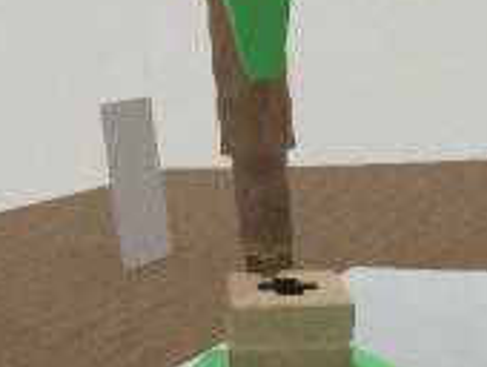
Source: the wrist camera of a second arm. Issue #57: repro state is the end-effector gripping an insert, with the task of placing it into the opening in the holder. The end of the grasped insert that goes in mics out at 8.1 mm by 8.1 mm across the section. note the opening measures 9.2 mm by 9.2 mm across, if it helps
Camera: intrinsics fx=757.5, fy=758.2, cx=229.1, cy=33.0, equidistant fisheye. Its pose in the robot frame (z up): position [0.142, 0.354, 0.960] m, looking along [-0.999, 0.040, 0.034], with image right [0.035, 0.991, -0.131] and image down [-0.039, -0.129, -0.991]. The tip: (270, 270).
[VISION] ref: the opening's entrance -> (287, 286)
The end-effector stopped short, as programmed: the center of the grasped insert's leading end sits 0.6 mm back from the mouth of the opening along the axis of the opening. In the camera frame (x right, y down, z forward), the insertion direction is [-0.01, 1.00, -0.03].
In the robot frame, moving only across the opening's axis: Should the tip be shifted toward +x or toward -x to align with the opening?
+x

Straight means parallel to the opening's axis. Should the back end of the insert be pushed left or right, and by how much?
Right, 6°

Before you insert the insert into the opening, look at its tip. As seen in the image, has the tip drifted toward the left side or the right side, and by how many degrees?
The right side, 6 degrees

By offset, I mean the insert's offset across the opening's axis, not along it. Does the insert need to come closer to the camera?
Yes.

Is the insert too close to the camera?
No.

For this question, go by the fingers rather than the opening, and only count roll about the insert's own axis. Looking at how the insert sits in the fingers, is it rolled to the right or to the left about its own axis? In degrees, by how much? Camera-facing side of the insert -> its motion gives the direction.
Unclear from this view: somewhere between 17° left and 13° right. I'd look again from closer, or from another side.

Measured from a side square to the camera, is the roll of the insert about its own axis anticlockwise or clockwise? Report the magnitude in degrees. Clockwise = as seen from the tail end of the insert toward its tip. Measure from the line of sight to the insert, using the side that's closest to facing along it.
Hard to tell from this view: somewhere between 15° clockwise and 15° anticlockwise. I'd look again from closer, or from another side.

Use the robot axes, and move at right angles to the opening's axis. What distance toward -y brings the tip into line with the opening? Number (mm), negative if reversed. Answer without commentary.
-2.1

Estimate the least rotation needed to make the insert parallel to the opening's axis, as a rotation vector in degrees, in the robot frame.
[-6, -1, 0]

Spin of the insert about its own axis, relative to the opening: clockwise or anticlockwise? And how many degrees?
Hard to tell from this view: probably between 16° clockwise and 13° anticlockwise. I'd look again from closer, or from another side.

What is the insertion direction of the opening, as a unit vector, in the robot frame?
[0.00, -0.14, -0.99]
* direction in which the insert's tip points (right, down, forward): [0.10, 0.99, -0.01]
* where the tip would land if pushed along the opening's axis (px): (270, 273)
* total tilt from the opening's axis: 6°
